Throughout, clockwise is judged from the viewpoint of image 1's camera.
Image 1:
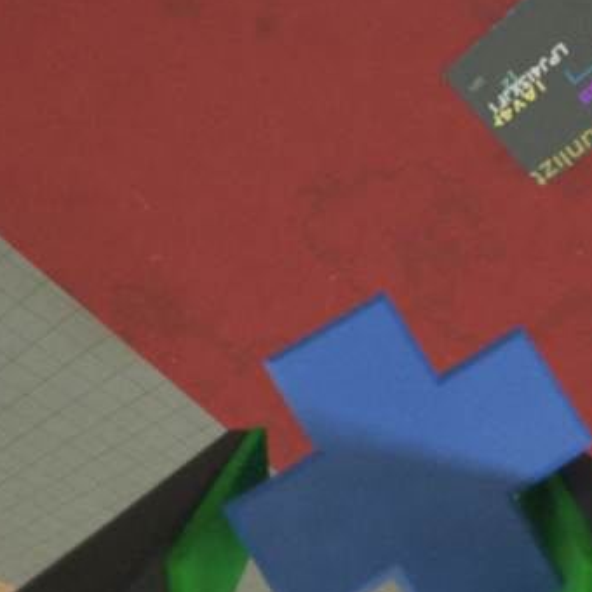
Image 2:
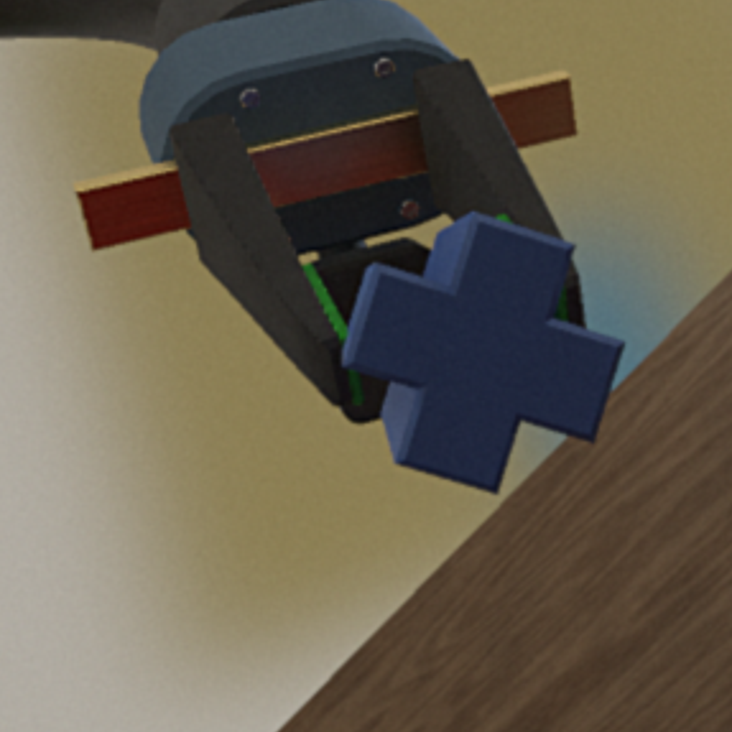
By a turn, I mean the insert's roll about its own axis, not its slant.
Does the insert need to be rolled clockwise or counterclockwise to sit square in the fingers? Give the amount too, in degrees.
clockwise, 32 degrees
